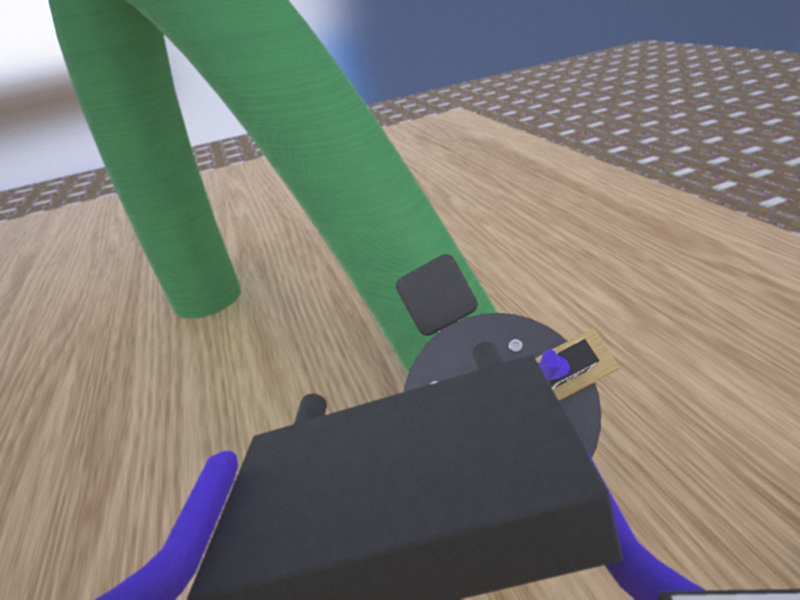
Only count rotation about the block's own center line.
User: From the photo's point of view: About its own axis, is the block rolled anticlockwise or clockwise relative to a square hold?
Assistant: anticlockwise
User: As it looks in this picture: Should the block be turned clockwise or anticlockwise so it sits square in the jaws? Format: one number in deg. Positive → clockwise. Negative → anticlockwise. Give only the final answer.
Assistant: 18
